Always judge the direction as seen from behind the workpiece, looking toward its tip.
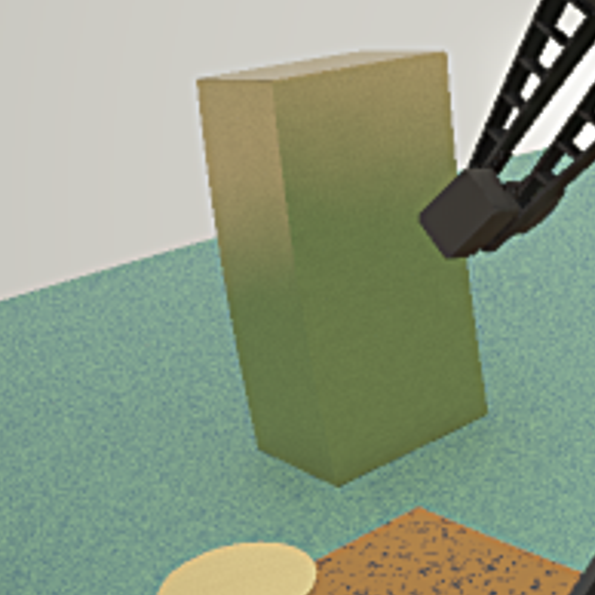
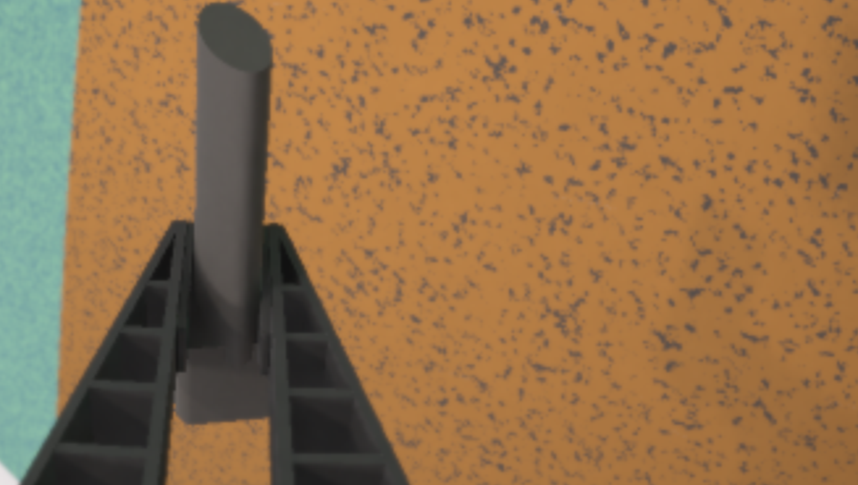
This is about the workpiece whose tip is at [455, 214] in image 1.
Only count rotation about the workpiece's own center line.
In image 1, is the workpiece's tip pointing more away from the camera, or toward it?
Toward
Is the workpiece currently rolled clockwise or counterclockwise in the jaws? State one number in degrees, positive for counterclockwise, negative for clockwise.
11
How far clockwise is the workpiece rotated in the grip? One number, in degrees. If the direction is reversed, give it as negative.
-11
